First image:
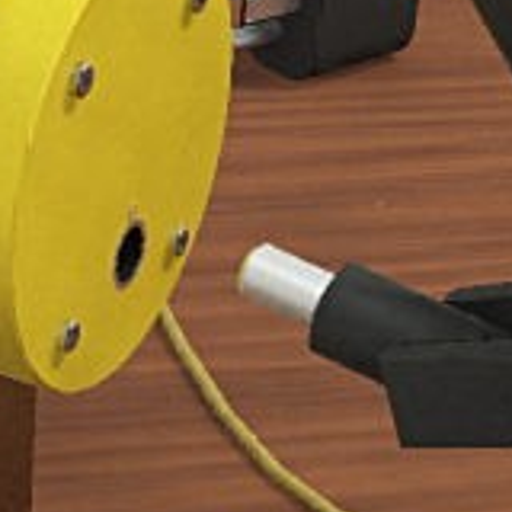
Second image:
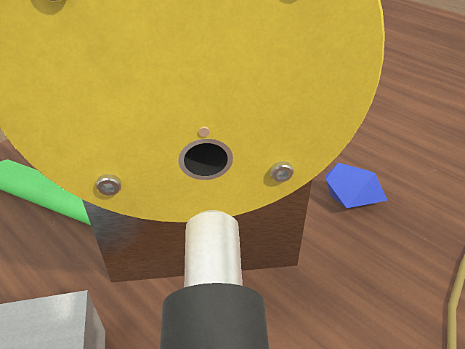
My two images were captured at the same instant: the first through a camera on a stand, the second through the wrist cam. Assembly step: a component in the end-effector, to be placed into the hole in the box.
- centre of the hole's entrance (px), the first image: x=129, y=254
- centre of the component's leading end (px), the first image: x=248, y=267
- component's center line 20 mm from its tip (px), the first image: x=370, y=324
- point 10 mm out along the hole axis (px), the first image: x=191, y=273
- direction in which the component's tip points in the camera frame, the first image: [-0.87, -0.44, 0.24]
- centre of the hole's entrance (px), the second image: x=205, y=160
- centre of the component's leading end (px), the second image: x=212, y=220
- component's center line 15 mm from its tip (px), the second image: x=213, y=312
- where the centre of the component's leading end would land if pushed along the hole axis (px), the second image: x=205, y=145
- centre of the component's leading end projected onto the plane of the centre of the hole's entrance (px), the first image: x=131, y=232

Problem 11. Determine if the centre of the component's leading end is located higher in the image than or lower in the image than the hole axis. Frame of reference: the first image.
higher

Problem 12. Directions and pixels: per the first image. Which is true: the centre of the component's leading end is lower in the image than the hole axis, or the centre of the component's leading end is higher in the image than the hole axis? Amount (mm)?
higher, 3.1 mm

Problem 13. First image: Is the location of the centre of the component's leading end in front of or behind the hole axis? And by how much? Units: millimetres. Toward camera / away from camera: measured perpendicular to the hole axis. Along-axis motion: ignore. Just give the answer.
in front, 1.8 mm

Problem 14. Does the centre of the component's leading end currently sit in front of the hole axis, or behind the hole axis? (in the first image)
in front
